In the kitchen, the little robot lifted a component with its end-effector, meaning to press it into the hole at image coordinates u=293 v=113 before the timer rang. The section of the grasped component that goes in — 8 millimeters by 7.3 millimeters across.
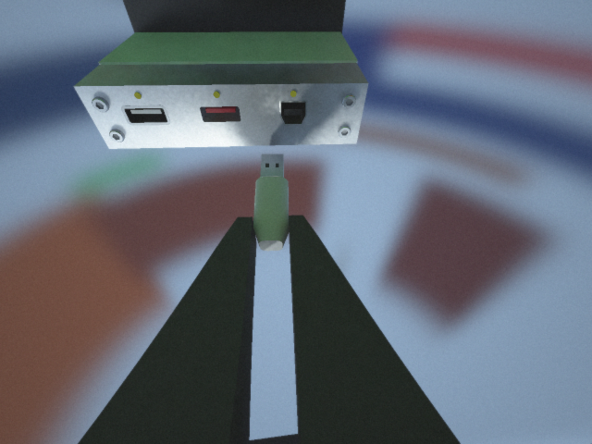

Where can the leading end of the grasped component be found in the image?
(273, 160)
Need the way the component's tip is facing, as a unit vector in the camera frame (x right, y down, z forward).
[-0.03, -0.86, 0.52]
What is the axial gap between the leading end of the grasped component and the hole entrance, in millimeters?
3 mm
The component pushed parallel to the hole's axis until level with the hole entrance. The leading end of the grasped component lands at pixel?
(273, 156)
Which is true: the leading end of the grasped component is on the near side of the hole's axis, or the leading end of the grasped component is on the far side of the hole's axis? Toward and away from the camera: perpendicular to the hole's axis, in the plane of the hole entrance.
Far side
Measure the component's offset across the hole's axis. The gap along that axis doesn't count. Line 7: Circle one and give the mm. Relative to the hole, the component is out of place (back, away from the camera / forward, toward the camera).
Back, away from the camera, 17 mm
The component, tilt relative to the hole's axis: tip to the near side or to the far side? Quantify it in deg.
Near side, 11°
